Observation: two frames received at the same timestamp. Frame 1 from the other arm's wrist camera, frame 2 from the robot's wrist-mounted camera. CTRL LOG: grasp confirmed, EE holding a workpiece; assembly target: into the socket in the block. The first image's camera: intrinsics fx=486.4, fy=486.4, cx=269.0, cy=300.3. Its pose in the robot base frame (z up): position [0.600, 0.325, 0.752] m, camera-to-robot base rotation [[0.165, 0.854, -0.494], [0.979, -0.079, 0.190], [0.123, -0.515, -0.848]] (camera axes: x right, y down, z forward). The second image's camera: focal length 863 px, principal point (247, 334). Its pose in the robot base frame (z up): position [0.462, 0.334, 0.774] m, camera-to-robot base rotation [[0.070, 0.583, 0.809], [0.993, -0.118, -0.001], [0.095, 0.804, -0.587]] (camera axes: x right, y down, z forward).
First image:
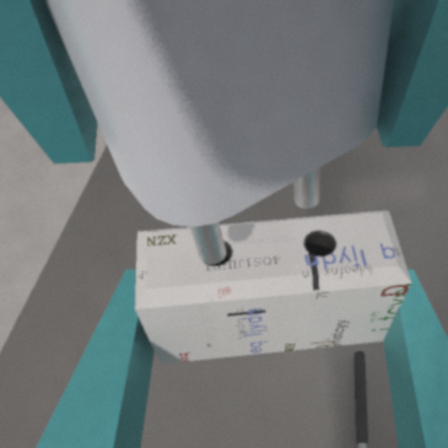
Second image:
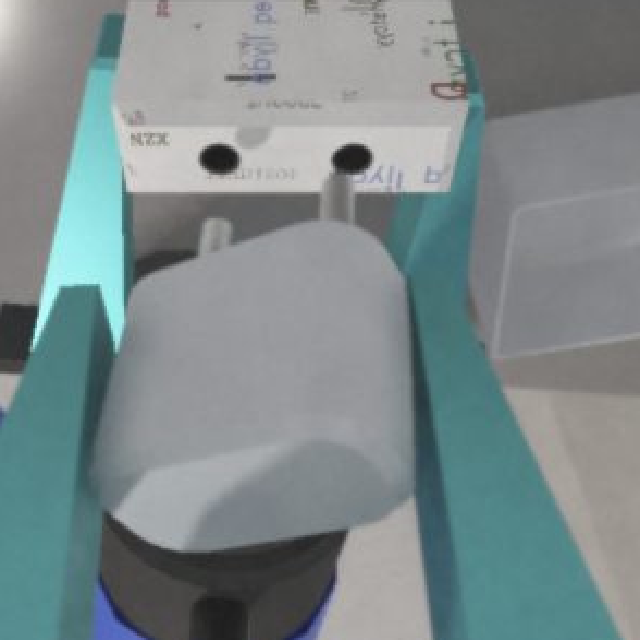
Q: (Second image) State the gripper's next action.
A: Tilt the workpiece's back end 4 degrees to the right and 3 degrees away from the viewer, pivoting on its tip. Twist it 29 degrees clockwise, as seen from its back end. Move the workpiece 1 mm to the right and 1 mm toward the viewer. Then push it straight in.
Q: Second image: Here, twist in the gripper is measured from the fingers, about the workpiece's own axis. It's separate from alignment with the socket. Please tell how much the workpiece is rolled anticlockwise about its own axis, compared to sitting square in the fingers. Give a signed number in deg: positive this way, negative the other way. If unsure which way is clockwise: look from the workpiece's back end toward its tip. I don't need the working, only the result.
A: 28
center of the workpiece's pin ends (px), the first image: (261, 227)
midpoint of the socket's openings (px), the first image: (268, 247)
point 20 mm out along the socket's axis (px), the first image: (269, 165)
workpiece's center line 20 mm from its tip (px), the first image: (248, 125)
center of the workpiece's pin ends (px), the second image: (276, 206)
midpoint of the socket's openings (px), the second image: (285, 159)
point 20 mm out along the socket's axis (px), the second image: (286, 266)
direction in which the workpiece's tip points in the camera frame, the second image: [0.10, -0.77, 0.63]
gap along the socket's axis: 8 mm
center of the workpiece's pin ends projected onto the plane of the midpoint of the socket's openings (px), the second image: (276, 167)
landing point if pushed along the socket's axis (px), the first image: (261, 255)
